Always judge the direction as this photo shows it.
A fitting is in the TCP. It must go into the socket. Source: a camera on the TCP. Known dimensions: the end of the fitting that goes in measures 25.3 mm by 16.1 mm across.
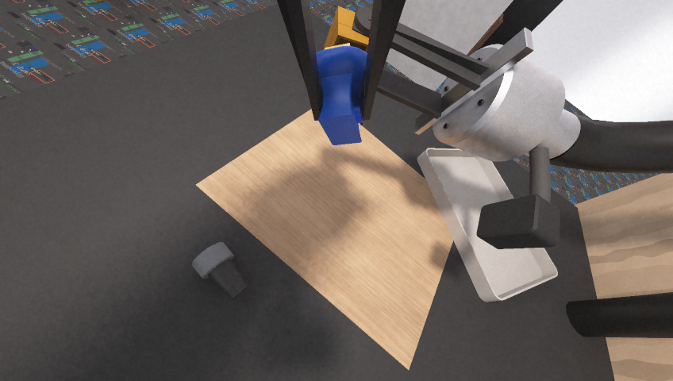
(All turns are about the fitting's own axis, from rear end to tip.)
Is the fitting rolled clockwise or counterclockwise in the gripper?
Counterclockwise
